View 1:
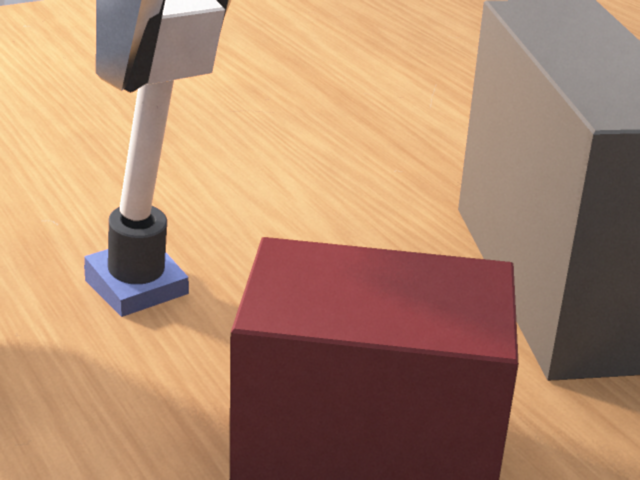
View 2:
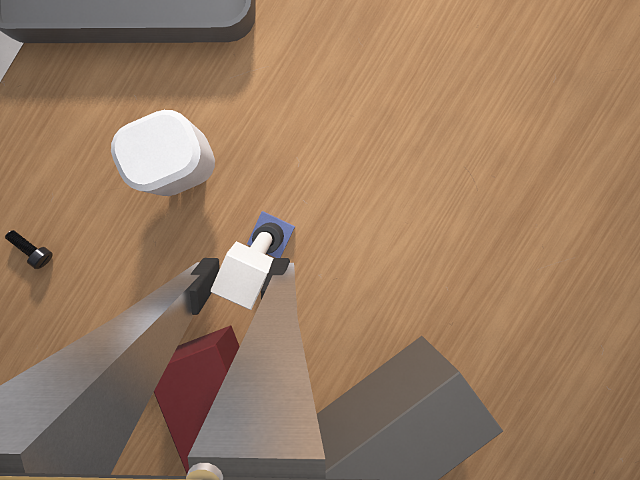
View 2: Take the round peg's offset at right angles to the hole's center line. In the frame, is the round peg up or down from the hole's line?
It's up from the line in the frame.
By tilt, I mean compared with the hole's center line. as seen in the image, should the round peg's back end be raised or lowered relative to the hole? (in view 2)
it should be raised.
